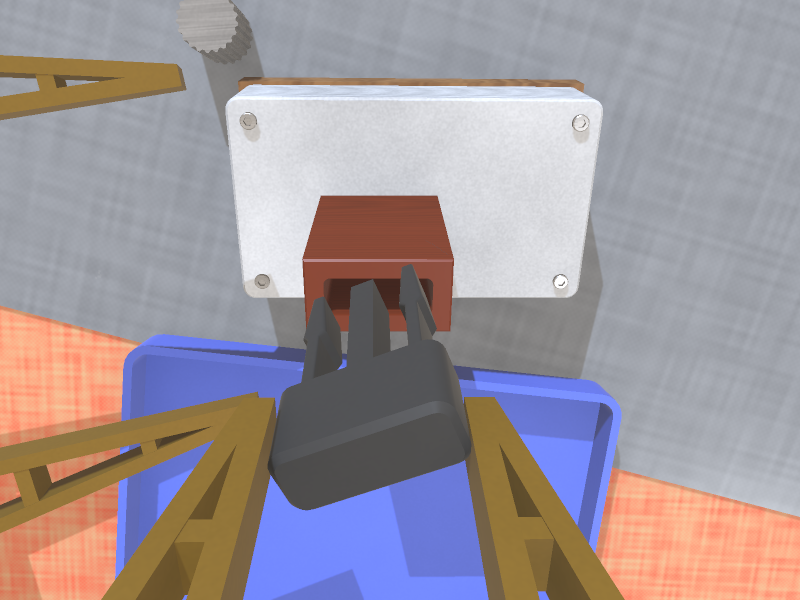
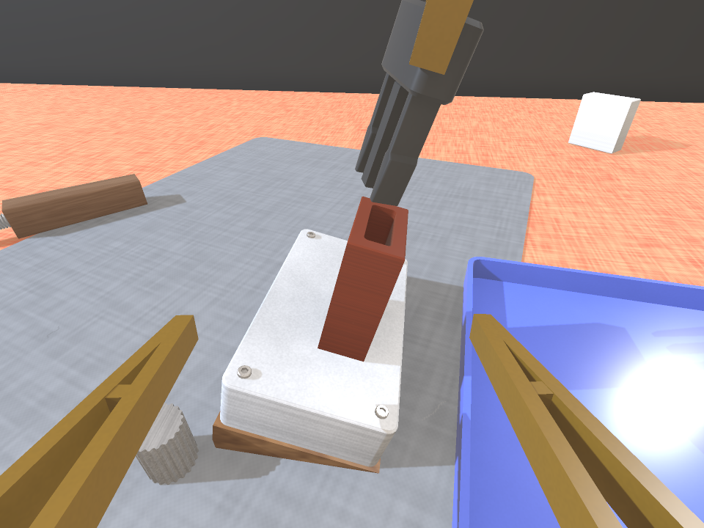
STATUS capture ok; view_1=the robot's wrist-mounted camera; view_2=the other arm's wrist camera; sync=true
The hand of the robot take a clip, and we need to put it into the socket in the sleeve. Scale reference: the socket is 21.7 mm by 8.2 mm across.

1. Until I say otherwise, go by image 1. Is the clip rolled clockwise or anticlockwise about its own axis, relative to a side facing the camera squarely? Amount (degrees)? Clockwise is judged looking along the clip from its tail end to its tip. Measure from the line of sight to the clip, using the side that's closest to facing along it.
anticlockwise, 23 degrees

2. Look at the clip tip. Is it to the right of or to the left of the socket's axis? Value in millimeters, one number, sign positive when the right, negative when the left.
-1.5

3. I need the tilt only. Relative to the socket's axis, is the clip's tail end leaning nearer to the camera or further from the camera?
further

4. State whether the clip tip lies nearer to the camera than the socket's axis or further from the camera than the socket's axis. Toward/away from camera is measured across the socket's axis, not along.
nearer

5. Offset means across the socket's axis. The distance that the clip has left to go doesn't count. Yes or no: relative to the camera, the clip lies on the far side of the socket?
No

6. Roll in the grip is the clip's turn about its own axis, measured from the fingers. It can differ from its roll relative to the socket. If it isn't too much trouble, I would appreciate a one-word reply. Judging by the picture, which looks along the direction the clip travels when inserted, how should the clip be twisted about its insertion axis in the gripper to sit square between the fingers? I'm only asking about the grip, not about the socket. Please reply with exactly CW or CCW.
CW

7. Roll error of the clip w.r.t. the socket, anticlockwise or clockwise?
anticlockwise
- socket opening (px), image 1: x=378, y=297
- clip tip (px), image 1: x=370, y=299
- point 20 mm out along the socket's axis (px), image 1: x=377, y=346
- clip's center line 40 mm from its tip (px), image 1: x=369, y=450
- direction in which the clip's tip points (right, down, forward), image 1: [-0.03, -0.49, 0.87]
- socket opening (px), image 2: x=381, y=223
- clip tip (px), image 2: x=375, y=186
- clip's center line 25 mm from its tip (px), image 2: x=410, y=92
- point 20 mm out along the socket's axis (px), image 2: x=402, y=160
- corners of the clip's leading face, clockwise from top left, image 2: x=354, y=168, x=378, y=172, x=398, y=206, x=371, y=201
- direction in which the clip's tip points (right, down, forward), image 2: [-0.29, 0.77, 0.57]
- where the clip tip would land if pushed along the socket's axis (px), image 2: x=364, y=221
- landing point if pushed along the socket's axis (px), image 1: x=371, y=274
